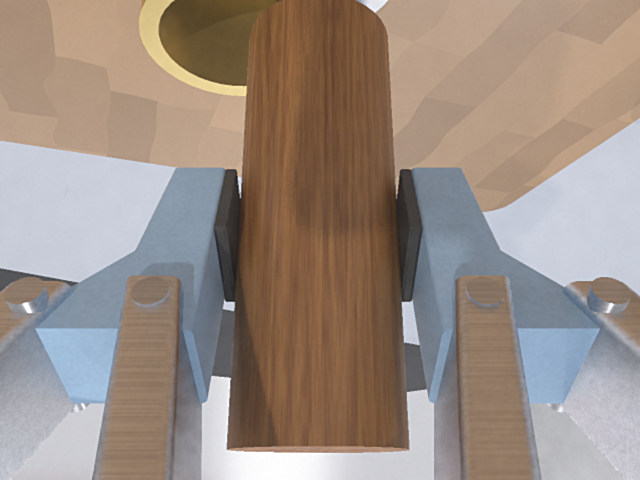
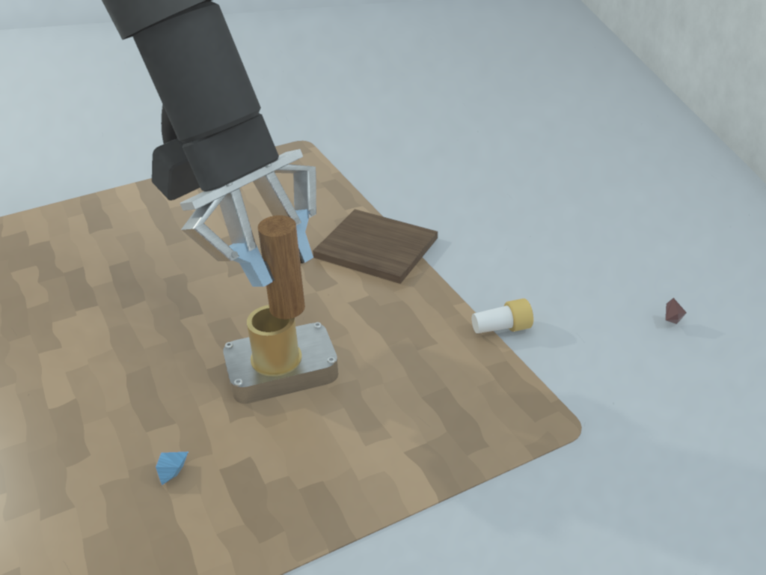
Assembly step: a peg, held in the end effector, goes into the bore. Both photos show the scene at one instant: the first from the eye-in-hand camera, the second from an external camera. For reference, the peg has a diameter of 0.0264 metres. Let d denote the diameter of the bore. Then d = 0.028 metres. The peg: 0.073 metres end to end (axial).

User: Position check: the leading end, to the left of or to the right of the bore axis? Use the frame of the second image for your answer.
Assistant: Right
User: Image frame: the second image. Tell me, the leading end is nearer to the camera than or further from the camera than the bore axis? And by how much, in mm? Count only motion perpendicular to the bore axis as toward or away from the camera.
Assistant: 9.9 mm further
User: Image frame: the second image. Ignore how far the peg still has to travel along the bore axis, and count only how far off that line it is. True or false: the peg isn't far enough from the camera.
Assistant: False
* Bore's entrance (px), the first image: (233, 41)
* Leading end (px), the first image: (318, 45)
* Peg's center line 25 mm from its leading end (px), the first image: (318, 159)
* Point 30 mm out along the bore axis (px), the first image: (223, 180)
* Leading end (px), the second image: (287, 307)
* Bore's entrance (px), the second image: (270, 319)
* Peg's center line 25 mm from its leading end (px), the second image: (283, 281)
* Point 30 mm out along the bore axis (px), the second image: (266, 287)
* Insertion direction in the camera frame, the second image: [0.03, 0.79, 0.62]
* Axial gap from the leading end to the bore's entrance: 1.1 mm
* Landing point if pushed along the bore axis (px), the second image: (287, 308)
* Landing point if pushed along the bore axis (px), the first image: (318, 40)
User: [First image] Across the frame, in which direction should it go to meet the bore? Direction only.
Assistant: left
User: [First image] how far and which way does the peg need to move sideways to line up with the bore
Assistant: 16.4 mm left
